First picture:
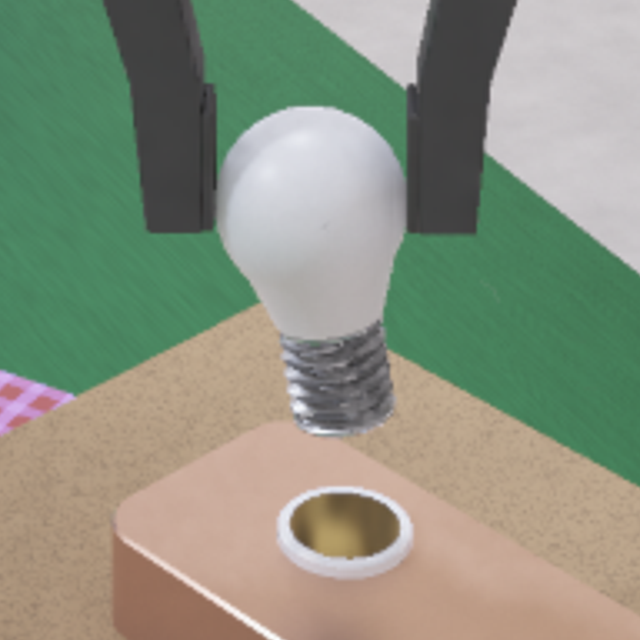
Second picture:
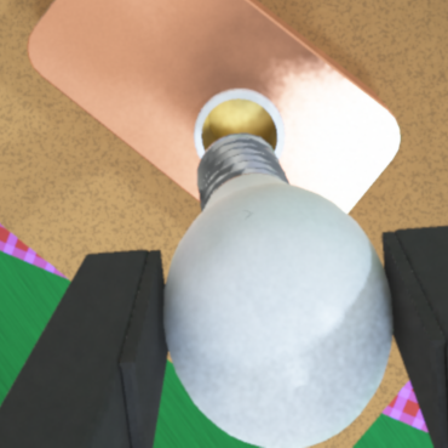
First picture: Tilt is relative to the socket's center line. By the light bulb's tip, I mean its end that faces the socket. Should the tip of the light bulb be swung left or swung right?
It should be swung left.
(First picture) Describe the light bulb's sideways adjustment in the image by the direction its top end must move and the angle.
Right, 10°
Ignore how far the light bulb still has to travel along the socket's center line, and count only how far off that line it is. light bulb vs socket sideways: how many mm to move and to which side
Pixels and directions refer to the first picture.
0.6 mm, right
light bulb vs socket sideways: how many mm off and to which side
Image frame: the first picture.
0.6 mm, left
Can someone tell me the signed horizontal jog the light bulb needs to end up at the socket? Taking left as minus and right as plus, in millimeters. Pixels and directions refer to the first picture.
+0.6 mm
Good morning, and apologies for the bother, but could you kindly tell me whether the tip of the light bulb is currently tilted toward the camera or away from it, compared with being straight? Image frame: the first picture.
Toward
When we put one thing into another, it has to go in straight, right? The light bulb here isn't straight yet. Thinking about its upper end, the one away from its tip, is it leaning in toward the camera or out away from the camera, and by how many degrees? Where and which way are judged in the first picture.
Out away from the camera, 8 degrees.
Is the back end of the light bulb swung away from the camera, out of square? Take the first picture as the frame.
Yes
